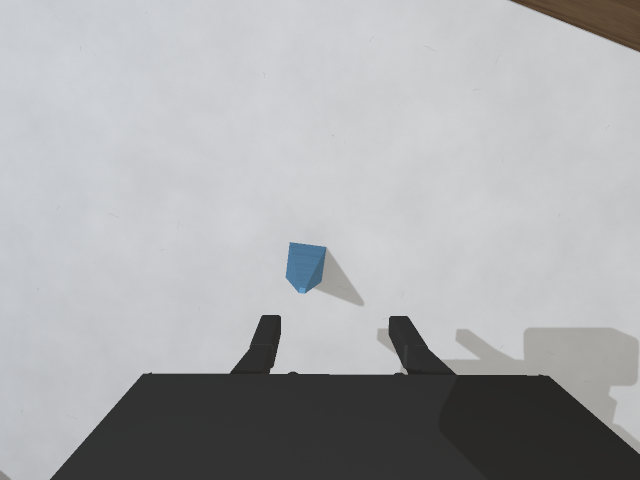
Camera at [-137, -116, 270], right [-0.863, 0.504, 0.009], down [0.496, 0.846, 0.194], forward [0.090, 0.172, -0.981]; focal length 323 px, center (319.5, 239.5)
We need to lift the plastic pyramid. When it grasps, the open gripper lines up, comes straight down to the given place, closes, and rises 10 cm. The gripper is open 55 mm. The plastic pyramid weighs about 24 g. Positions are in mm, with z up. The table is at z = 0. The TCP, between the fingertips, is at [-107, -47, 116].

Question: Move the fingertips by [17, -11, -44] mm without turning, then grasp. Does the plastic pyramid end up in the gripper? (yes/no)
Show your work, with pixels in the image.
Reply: Open fingertips: [257, 293] and [342, 294]
Their height above the table: 72 mm
Way in: clear.
Between the pads: nothing. They close 2 mm short of it.
Answer: no
